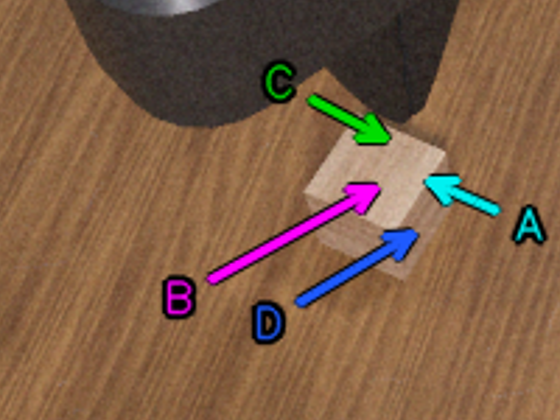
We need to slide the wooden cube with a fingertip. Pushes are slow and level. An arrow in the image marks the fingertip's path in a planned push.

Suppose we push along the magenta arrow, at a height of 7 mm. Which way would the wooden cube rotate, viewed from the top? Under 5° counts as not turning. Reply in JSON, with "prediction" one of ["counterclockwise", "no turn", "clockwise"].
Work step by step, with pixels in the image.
The push goes from [212, 279] to [374, 189].
In the image, it goes mostly right.
The center of mass is at [381, 198]. Projected to the push's height, it's at [384, 212].
The push's line passes above the center of mass.
Pushing right, above the center of mass, turns it clockwise.
Answer: {"prediction": "clockwise"}
